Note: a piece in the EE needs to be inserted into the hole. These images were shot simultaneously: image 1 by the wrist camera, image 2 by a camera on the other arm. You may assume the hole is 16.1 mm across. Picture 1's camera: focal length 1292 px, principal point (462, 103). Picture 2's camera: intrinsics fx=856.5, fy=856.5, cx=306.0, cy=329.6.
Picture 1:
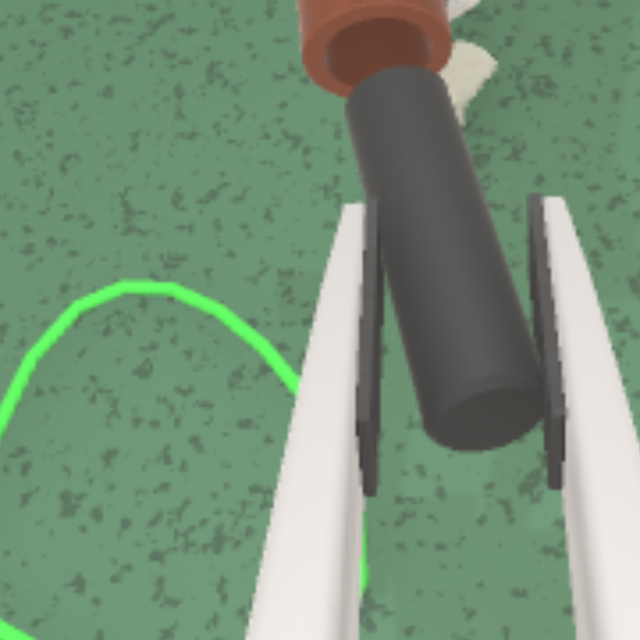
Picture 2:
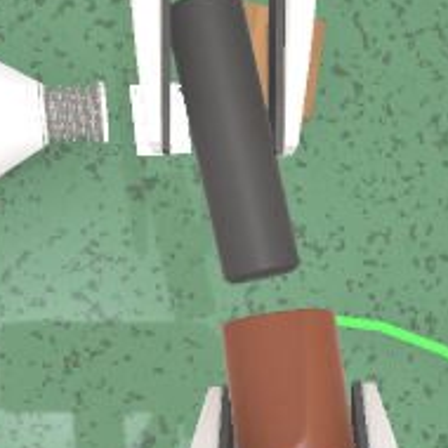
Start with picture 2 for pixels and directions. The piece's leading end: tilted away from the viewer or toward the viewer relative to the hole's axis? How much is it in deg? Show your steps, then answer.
Leading end at (263, 277)
50 mm back along its center line: (207, 24)
If it were straight, that would be at (230, 33)
The difference has a component of 15.4 px toward the viewer
At about 2.36 px/mm, that's 15.4 / 2.36 = 6.5 mm
Its rear end leans asin(6.5 / 50) = 7° that way, so its leading end points away from the viewer
So: 7 deg away

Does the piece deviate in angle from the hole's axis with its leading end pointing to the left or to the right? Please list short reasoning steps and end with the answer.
Leading end at (263, 277)
50 mm back along its center line: (207, 24)
If it were straight, that would be at (230, 33)
The difference has a component of 21.6 px to the left
At about 5.09 px/mm, that's 21.6 / 5.09 = 4.2 mm
Its rear end leans asin(4.2 / 50) = 5° that way, so its leading end points to the right
So: Right
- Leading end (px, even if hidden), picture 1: (395, 99)
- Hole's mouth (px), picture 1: (378, 54)
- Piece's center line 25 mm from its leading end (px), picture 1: (434, 231)
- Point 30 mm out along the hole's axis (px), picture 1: (401, 225)
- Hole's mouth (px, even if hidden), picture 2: (277, 318)
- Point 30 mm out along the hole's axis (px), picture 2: (257, 168)
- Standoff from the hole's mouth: 8.4 mm
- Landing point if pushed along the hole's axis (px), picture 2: (269, 320)
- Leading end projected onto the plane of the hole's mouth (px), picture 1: (389, 55)
